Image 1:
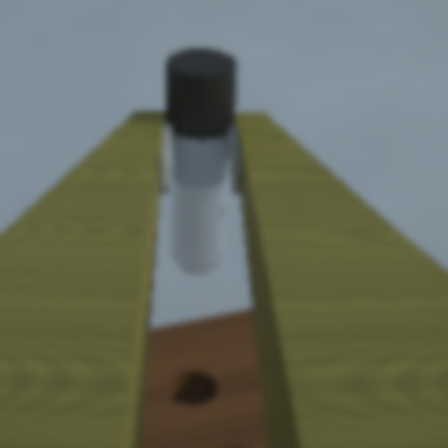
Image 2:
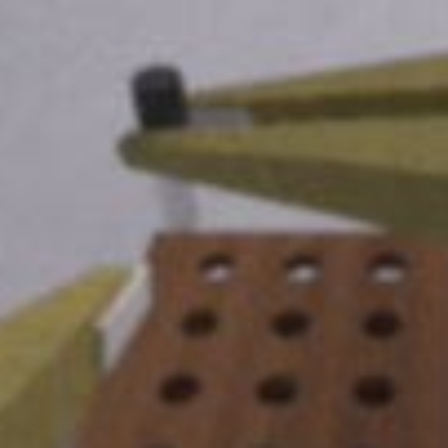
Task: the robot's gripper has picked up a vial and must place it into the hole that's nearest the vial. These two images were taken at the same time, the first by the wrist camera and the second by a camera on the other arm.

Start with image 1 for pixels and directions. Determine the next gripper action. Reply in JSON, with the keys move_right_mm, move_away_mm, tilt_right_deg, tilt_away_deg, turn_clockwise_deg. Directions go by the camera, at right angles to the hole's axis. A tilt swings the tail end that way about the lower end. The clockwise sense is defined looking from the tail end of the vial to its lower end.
{"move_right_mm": -0.4, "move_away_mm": -0.1, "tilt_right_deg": 0, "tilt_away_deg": 0, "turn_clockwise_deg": 0}
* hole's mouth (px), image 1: [192, 387]
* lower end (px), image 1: [196, 269]
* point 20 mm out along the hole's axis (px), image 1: [193, 300]
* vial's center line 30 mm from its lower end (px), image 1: [200, 105]
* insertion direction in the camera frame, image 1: [-0.02, 0.93, 0.37]
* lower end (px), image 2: [182, 228]
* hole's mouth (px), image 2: [199, 323]
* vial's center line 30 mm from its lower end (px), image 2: [161, 108]
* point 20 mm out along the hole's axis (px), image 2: [186, 253]
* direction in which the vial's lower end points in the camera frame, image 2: [0.05, 0.83, 0.56]
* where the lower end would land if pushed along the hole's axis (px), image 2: [199, 321]
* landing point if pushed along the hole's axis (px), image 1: [194, 387]
